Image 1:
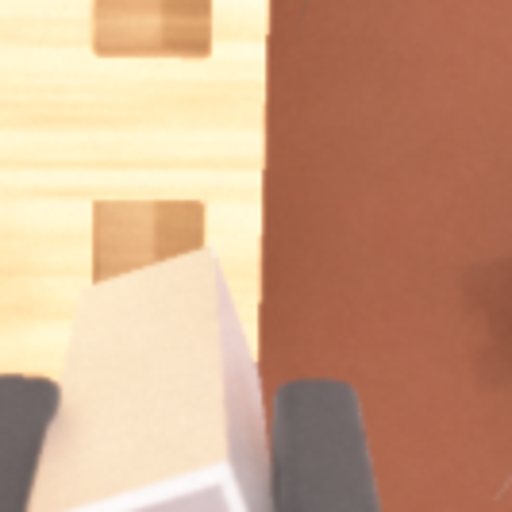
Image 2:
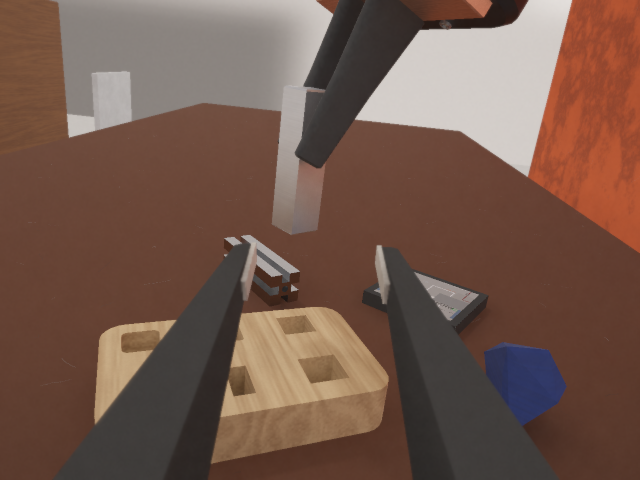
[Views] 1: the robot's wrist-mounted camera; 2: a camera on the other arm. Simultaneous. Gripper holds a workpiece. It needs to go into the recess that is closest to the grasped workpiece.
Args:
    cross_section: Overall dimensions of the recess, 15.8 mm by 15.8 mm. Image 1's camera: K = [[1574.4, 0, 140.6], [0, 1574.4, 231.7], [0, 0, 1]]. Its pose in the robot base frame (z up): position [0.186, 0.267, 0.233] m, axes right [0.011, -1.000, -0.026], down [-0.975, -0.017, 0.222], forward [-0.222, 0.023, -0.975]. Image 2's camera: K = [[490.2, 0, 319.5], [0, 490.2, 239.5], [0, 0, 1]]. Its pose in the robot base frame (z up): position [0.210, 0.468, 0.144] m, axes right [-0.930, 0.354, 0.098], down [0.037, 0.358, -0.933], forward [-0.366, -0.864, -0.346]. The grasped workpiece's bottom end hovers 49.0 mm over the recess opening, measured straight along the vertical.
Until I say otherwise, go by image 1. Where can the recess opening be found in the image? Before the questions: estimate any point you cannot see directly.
[149, 255]

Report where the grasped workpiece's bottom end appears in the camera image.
[170, 328]

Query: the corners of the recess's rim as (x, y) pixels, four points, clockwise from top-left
[92, 199], [207, 201], [204, 311], [92, 309]

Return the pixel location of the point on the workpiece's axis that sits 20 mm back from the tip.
[167, 390]

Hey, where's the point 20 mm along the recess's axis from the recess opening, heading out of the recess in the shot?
[145, 293]

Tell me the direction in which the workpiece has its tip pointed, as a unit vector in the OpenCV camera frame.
[0.03, -0.24, 0.97]

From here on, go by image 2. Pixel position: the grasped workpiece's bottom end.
[294, 228]

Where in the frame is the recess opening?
[295, 324]

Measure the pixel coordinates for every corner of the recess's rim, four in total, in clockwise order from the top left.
[276, 318], [305, 315], [316, 331], [285, 334]

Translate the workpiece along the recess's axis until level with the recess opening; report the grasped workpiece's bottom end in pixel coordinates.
[286, 322]

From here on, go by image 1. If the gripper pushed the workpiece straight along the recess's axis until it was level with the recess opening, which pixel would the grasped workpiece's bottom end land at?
[173, 228]

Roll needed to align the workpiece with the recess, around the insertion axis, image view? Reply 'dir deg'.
cw 19.9

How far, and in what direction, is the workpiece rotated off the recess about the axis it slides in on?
19.9 degrees counterclockwise

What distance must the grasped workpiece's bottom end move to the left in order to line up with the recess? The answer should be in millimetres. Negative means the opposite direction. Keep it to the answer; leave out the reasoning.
3.3

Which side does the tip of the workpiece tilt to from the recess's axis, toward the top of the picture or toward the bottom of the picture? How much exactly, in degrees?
up, 1.1°

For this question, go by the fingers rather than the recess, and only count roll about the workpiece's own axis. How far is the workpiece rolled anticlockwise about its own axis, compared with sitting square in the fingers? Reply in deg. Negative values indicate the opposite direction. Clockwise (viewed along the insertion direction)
19.9

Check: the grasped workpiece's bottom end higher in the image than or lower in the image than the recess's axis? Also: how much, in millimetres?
higher, 3.9 mm

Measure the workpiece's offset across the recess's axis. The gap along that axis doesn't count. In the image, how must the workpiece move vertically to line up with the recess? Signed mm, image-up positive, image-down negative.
-3.9 mm

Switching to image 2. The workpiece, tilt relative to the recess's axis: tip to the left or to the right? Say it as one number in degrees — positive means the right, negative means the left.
-1.1
